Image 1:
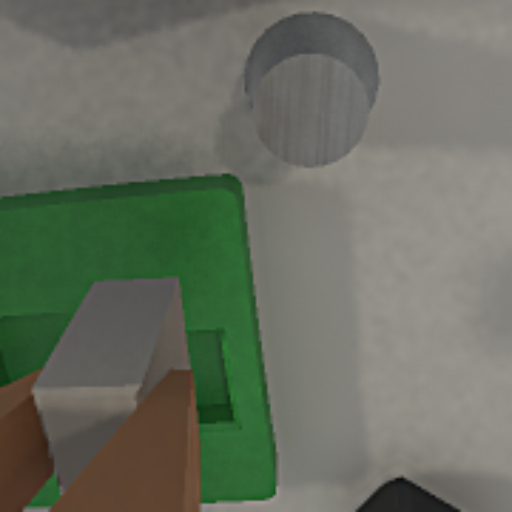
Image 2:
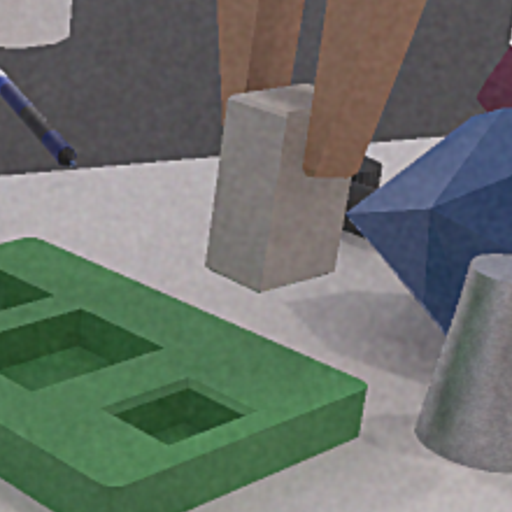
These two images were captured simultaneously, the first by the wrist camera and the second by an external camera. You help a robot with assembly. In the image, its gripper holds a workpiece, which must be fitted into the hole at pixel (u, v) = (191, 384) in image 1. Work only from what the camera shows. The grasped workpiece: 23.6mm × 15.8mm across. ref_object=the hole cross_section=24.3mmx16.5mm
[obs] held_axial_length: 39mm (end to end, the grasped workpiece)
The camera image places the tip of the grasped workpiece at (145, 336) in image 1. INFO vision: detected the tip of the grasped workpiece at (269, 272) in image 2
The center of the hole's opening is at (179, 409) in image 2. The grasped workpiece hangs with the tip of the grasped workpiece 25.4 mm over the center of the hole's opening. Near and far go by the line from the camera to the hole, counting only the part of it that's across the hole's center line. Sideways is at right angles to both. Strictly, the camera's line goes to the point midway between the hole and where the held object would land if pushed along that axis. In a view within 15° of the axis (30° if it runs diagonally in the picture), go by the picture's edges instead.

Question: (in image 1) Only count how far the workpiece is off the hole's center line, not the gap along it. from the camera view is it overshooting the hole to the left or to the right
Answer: to the left

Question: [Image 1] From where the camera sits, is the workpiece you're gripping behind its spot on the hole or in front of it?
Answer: In front

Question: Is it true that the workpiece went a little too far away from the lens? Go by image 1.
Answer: No

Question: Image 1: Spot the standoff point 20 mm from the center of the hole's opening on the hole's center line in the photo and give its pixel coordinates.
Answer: (179, 433)

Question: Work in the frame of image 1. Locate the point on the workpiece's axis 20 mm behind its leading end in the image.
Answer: (125, 392)

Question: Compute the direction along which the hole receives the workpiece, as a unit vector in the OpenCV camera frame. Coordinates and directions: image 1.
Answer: [-0.11, -0.39, 0.91]

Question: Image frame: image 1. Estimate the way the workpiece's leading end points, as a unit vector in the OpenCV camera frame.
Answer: [-0.13, -0.39, 0.91]

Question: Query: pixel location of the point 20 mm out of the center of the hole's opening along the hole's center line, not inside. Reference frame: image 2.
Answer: (189, 322)

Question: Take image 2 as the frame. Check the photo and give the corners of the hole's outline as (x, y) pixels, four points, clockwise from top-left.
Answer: (110, 409), (189, 381), (247, 409), (168, 440)

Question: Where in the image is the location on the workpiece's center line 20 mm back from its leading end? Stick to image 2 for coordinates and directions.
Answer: (283, 184)

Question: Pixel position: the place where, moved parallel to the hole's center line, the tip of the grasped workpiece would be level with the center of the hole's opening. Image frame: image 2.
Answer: (255, 378)

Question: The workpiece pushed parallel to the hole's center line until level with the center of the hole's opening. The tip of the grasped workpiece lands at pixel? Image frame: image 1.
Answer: (168, 282)

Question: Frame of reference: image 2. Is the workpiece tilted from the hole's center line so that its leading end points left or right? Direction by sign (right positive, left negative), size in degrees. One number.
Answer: -1

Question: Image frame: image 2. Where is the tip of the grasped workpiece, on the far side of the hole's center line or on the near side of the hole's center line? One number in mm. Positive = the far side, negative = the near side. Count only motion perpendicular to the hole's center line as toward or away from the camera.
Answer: +20.9
